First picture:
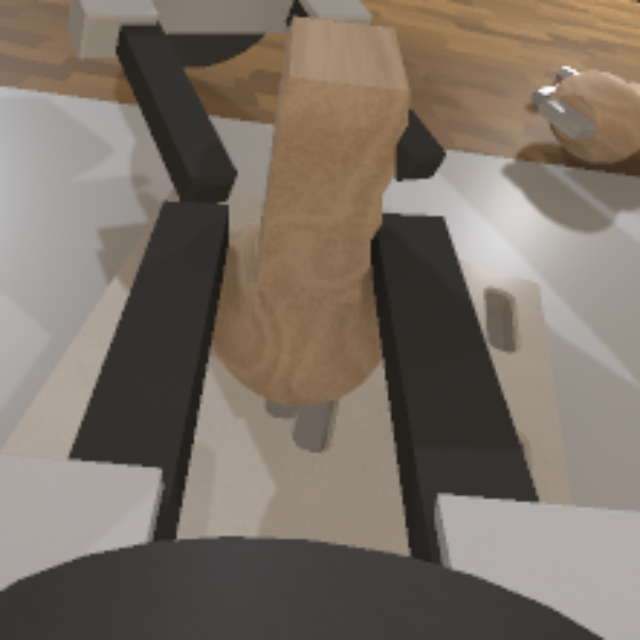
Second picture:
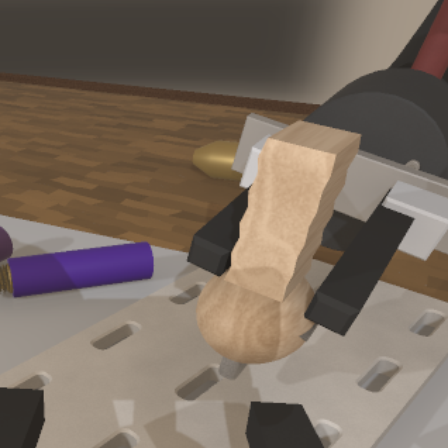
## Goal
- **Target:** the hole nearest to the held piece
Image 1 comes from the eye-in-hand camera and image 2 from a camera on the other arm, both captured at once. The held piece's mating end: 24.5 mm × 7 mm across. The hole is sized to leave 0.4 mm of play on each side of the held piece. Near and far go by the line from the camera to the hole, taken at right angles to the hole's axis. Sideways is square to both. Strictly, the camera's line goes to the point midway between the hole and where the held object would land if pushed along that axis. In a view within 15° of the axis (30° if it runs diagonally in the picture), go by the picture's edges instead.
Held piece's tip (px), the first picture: [282, 375]
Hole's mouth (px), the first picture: [317, 404]
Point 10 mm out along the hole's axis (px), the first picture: [328, 377]
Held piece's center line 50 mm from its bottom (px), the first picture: [318, 192]
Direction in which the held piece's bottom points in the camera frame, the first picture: [-0.08, 0.82, 0.56]
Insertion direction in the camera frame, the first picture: [-0.17, 0.81, 0.56]
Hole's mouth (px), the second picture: [202, 381]
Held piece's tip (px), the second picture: [238, 361]
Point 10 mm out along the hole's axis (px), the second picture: [205, 360]
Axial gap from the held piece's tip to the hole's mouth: 11.9 mm
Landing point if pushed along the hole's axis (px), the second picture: [232, 386]
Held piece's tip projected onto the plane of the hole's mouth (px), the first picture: [271, 408]

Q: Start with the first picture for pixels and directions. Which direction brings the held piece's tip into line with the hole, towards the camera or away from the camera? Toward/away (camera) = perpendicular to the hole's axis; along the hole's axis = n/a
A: Away

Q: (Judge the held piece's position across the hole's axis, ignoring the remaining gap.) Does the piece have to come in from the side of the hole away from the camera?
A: No

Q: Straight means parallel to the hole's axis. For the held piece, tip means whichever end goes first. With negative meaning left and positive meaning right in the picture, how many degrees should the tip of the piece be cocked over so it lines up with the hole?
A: -5°

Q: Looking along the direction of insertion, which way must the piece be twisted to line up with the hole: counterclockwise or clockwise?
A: clockwise

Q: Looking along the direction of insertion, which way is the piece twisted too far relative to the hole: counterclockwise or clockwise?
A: counterclockwise

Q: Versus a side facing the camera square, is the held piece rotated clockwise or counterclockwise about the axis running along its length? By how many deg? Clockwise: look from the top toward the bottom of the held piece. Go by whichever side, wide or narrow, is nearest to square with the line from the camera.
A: Counterclockwise, 6 degrees

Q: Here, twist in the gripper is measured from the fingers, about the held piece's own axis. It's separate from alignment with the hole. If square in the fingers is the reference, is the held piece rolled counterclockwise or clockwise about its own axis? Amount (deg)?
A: 0 degrees

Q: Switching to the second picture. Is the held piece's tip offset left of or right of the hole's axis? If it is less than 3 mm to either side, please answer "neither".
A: Right
